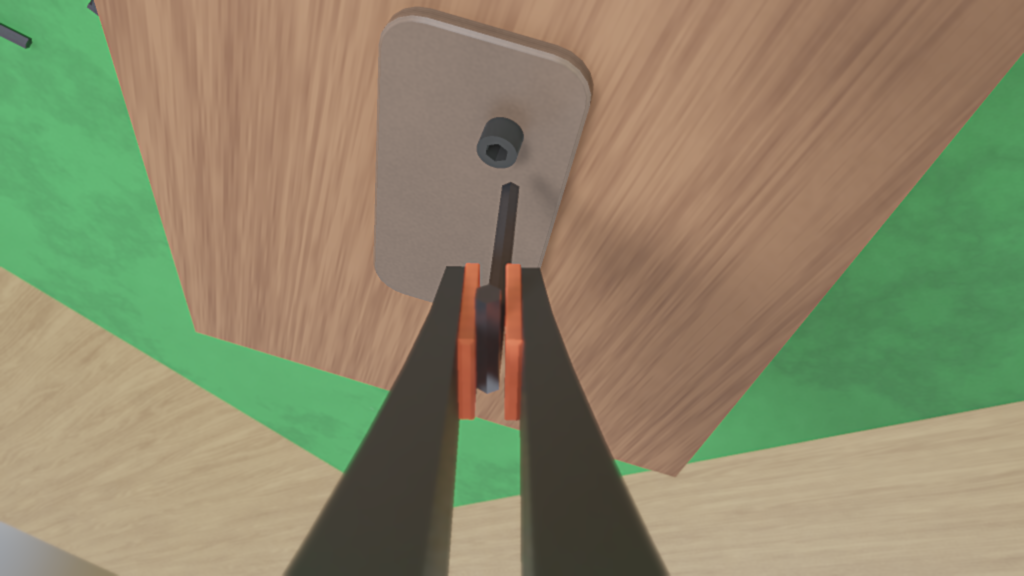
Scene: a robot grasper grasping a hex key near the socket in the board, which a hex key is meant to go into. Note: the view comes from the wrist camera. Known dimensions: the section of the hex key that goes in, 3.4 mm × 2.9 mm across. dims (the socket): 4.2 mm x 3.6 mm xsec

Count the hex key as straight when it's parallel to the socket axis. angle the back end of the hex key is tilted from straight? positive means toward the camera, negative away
+11°

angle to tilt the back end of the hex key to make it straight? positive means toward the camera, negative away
-11°

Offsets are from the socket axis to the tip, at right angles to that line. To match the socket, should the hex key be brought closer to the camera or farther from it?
Closer

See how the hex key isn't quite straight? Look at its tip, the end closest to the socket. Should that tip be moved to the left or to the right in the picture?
Right

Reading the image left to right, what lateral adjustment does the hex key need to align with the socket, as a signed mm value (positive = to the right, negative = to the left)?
-4.3 mm

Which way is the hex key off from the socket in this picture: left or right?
right

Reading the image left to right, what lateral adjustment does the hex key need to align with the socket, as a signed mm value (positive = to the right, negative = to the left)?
-4.3 mm

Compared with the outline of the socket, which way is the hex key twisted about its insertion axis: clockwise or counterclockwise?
It's twisted counterclockwise.

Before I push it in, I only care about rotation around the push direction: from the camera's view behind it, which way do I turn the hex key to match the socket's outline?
Clockwise

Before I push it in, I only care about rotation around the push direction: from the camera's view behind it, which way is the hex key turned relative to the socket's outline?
Counterclockwise
